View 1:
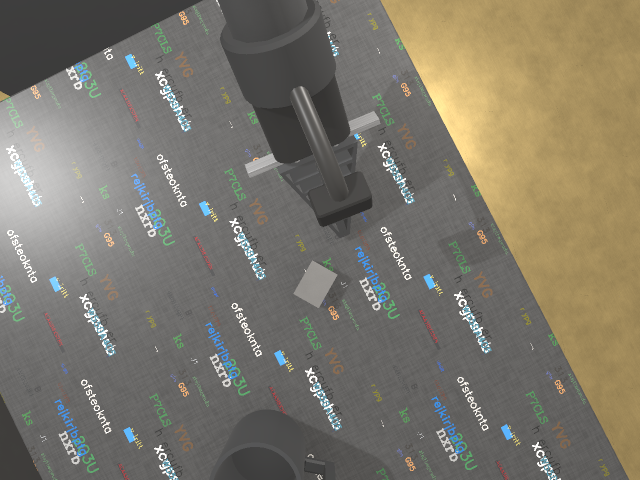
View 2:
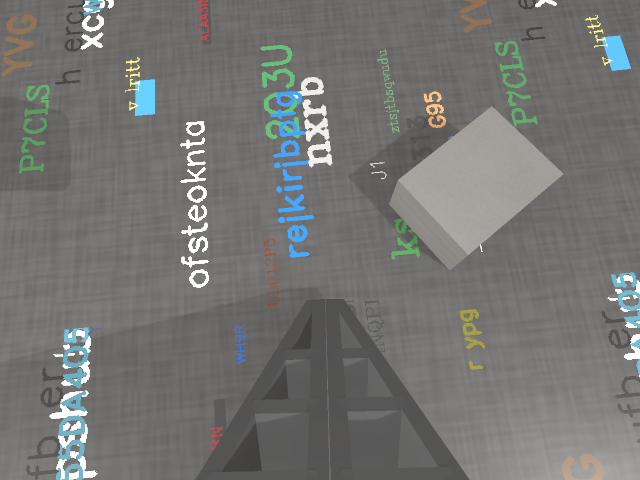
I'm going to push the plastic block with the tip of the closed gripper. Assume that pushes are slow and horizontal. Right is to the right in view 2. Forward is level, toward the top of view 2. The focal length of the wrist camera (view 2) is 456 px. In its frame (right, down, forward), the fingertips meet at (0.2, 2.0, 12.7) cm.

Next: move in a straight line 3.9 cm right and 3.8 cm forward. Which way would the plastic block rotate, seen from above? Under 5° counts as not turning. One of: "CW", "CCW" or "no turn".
CW
